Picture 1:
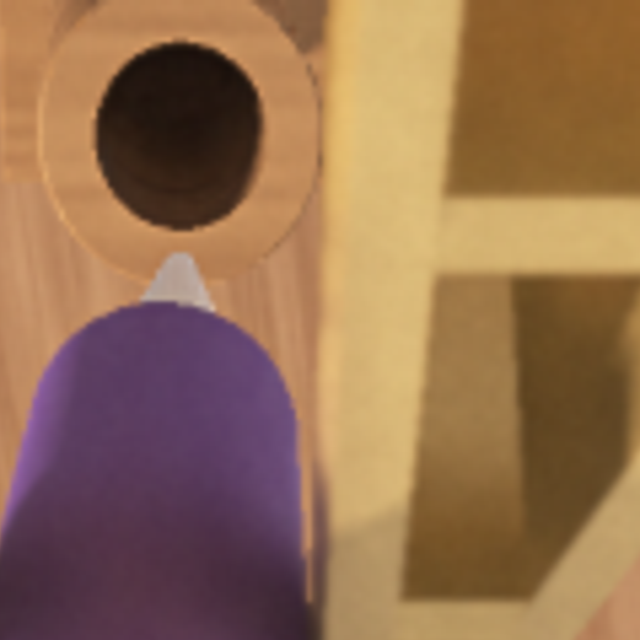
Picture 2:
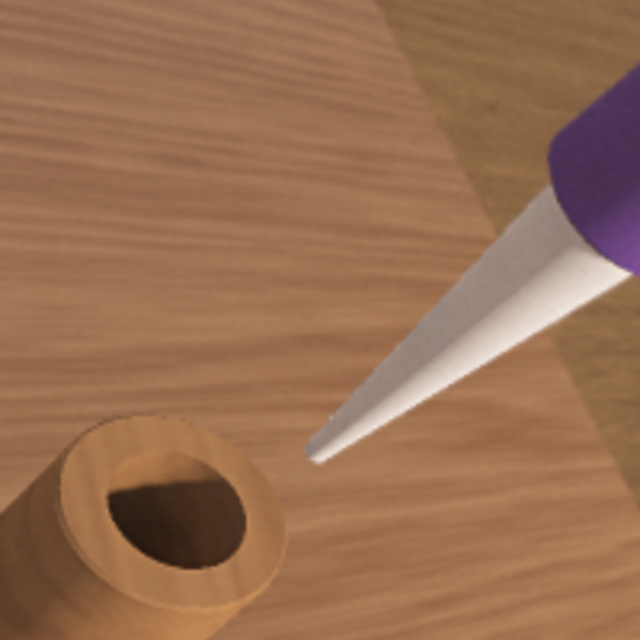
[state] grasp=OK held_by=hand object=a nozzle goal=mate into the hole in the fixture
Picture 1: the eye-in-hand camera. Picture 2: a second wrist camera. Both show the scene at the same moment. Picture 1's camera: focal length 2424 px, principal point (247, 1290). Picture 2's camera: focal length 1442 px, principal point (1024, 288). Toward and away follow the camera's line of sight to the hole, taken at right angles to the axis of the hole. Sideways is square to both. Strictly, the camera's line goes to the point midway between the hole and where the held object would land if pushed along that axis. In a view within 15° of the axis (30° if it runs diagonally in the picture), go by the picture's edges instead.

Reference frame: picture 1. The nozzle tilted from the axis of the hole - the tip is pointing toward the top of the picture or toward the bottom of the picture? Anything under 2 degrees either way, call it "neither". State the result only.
neither
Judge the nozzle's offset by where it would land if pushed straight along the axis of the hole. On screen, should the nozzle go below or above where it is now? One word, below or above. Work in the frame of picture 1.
above
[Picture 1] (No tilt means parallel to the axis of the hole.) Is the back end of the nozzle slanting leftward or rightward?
It slants leftward.
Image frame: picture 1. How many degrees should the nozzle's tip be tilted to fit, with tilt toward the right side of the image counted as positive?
-3°
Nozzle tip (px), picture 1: (180, 267)
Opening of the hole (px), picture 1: (181, 137)
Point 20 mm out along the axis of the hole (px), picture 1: (190, 191)
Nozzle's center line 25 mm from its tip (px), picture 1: (171, 353)
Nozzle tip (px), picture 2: (315, 451)
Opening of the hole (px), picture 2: (179, 508)
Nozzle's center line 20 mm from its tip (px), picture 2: (441, 349)
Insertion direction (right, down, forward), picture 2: [-0.75, 0.58, 0.32]
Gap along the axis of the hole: 11.9 mm
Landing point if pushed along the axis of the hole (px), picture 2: (247, 513)
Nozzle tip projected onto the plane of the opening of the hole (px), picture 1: (175, 232)
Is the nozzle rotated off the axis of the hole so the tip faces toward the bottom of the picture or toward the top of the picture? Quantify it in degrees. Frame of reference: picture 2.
2 degrees up
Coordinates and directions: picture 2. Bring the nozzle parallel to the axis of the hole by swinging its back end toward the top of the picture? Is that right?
Yes
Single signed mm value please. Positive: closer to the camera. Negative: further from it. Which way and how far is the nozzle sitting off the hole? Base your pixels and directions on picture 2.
-5.1
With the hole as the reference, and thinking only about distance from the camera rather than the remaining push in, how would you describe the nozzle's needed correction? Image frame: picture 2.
Closer to the camera
